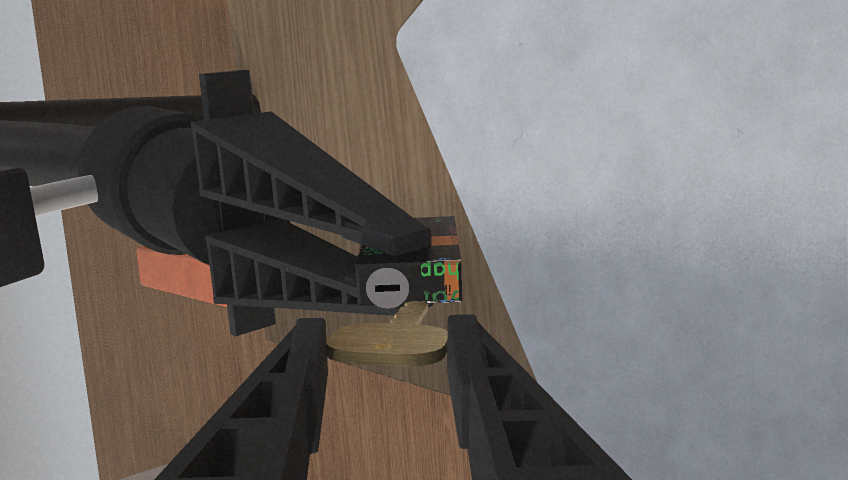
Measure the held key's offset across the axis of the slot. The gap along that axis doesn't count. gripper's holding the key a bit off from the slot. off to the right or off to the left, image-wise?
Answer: to the right

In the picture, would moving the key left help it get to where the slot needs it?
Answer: Yes

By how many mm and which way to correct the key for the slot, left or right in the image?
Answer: 9.2 mm left

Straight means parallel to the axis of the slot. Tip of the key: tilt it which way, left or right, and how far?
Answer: 8.9° to the left

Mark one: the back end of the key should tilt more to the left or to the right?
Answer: right

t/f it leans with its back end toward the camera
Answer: true

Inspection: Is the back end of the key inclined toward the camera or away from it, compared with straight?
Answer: The back end is inclined 8.5° toward the camera.

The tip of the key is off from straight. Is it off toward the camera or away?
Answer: away

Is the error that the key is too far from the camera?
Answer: No

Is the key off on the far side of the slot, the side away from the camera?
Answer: No
